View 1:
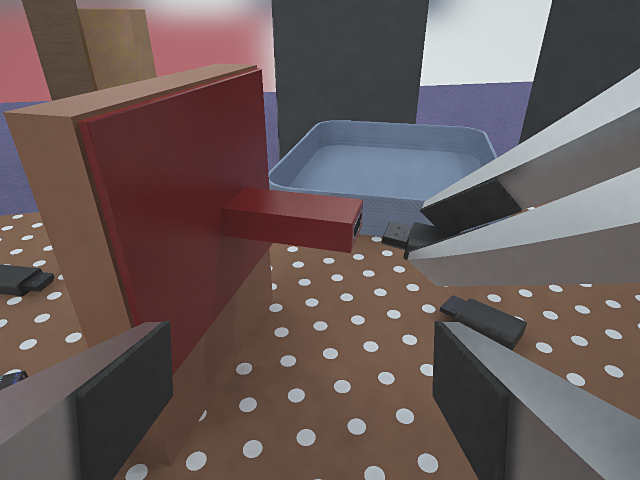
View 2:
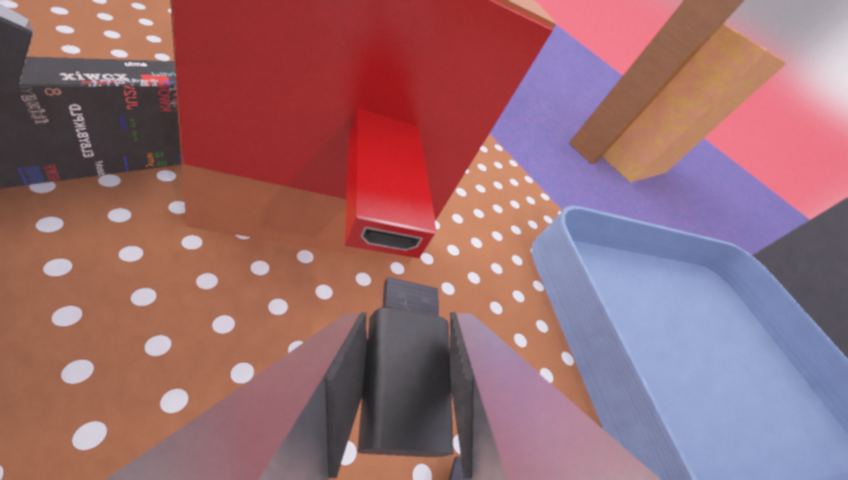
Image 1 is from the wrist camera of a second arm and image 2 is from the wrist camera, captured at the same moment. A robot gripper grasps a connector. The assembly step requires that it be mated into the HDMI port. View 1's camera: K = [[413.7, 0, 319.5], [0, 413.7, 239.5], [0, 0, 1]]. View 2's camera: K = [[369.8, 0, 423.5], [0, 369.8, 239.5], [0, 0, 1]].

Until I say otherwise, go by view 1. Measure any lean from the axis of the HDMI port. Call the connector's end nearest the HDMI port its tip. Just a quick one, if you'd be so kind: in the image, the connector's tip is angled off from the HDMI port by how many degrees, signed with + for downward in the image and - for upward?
-8°

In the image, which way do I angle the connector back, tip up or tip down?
Tip down

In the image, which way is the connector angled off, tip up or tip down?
Tip up

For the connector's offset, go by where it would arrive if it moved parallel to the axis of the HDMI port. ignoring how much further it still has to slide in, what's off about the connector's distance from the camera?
it's too far

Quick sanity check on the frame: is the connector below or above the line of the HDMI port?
Below

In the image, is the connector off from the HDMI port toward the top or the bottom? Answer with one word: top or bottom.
bottom

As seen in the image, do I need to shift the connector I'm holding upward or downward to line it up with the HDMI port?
upward
